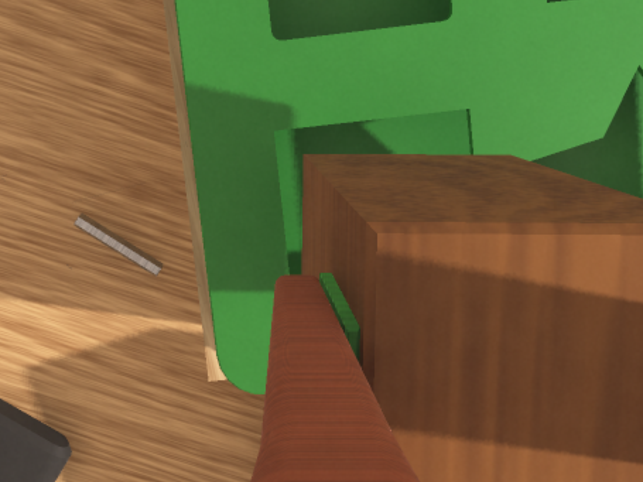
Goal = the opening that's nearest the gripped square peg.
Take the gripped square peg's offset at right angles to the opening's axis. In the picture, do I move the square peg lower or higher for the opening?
Move it higher in the picture.
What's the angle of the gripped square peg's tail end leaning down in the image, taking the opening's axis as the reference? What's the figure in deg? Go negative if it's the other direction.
-0.6
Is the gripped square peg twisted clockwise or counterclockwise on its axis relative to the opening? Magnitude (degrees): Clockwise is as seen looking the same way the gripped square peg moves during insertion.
6.8° clockwise
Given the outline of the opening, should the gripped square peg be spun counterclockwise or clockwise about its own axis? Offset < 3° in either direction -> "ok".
counterclockwise
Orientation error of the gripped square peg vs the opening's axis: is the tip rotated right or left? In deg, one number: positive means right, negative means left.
-1.3
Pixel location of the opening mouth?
(380, 215)
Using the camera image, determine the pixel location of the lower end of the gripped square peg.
(402, 254)
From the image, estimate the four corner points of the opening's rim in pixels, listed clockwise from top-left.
(273, 130), (469, 108), (486, 299), (294, 318)
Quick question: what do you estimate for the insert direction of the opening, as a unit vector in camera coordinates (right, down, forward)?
[0.05, -0.11, 0.99]
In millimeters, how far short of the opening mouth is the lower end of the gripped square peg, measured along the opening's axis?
Hard to tell when looking along the axis: probably 11 to 33 mm. A look from the side would settle it.
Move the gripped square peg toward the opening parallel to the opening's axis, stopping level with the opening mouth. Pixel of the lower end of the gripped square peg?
(386, 233)
